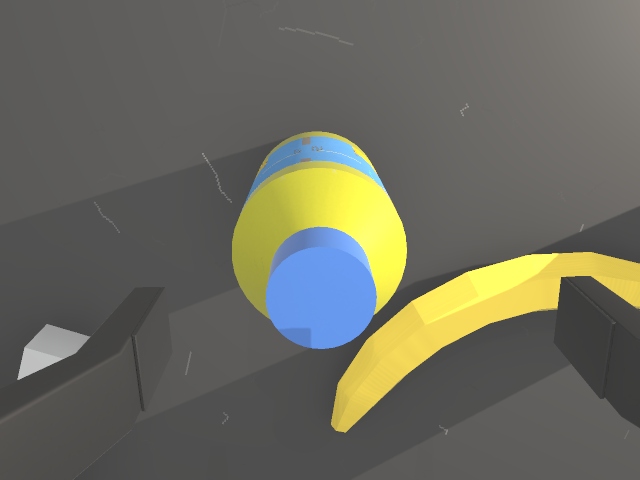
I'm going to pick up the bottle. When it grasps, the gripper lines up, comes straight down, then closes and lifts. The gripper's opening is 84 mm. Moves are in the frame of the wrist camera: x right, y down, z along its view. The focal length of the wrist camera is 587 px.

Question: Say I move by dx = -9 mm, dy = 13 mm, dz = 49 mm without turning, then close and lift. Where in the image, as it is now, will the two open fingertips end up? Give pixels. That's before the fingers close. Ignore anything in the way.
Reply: [180, 339] and [460, 332]

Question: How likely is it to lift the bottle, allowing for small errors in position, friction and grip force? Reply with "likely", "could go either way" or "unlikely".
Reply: unlikely
